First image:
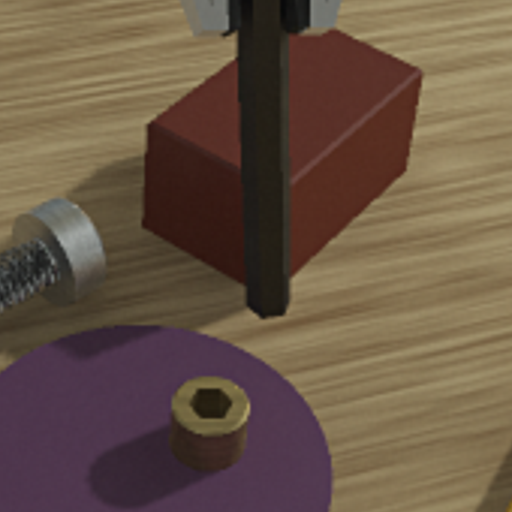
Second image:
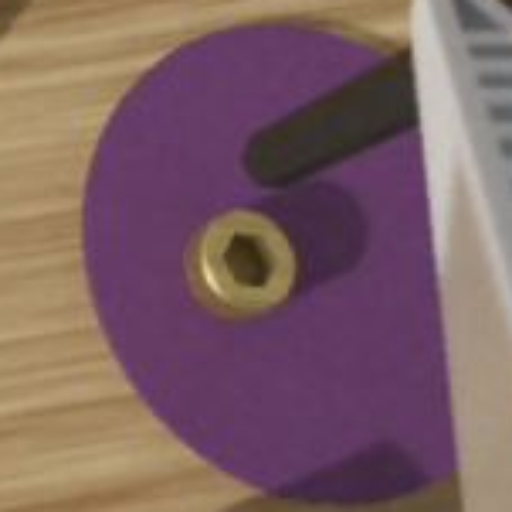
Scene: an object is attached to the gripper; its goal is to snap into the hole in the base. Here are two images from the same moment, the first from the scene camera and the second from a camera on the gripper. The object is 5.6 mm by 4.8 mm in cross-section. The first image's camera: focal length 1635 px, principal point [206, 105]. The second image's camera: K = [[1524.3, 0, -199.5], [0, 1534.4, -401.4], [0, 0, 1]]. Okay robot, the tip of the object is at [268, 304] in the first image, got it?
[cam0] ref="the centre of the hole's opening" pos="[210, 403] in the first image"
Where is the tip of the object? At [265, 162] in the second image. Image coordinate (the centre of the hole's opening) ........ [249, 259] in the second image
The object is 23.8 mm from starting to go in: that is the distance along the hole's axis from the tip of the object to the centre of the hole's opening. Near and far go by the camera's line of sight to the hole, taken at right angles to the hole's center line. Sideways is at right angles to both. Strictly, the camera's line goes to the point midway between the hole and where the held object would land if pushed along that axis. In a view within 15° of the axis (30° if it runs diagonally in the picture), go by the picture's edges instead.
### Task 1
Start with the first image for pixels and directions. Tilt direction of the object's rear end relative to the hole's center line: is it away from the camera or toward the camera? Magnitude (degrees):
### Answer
toward, 3°

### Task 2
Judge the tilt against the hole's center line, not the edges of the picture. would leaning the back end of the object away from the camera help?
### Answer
yes

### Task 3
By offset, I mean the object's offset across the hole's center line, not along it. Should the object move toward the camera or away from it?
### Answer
away

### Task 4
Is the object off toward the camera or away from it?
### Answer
toward

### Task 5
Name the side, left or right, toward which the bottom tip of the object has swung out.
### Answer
right

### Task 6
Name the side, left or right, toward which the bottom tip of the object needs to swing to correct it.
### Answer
left
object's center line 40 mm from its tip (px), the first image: [262, 46]
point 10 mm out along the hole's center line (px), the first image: [215, 351]
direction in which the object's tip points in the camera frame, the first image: [0.04, 0.76, 0.65]
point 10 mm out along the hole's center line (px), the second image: [278, 247]
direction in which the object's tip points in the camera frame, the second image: [-0.15, 0.52, 0.84]
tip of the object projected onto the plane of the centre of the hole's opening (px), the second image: [200, 202]
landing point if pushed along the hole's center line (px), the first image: [253, 433]

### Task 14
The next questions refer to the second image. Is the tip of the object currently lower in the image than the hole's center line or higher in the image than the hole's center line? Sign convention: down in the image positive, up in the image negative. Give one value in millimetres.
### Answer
-7.3

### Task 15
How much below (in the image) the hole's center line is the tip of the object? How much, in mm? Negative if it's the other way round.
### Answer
-7.3
